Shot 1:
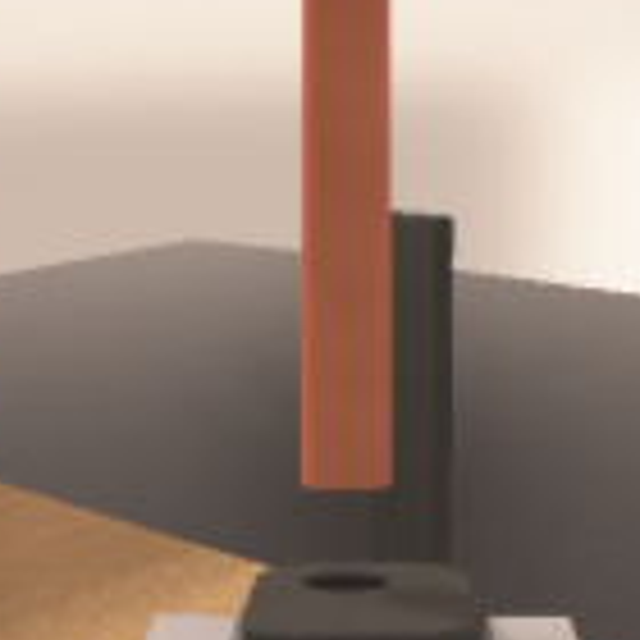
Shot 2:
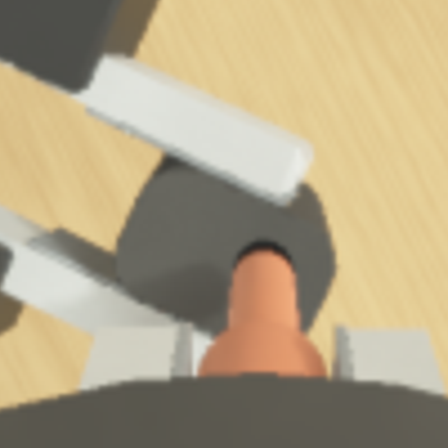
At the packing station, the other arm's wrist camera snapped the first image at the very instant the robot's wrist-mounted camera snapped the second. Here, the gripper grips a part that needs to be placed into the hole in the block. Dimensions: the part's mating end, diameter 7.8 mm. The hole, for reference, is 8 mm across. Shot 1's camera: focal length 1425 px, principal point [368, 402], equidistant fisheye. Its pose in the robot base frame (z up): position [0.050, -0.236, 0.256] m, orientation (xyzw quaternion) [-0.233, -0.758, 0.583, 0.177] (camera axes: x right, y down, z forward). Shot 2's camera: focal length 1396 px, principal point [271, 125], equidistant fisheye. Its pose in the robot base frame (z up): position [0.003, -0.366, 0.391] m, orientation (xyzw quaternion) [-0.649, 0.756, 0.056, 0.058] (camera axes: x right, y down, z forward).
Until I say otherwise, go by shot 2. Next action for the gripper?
It's lined up and straight, so guide it straight in.
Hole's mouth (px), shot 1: [345, 582]
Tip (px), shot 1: [345, 483]
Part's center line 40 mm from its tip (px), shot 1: [347, 22]
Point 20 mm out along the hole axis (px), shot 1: [346, 353]
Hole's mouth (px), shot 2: [263, 269]
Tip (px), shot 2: [263, 282]
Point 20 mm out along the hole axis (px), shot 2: [263, 302]
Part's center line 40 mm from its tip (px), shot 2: [262, 365]
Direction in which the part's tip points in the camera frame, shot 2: [0.00, -0.09, 1.00]
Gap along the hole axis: 8.7 mm
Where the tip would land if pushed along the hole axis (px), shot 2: [263, 269]
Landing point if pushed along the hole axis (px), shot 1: [345, 582]
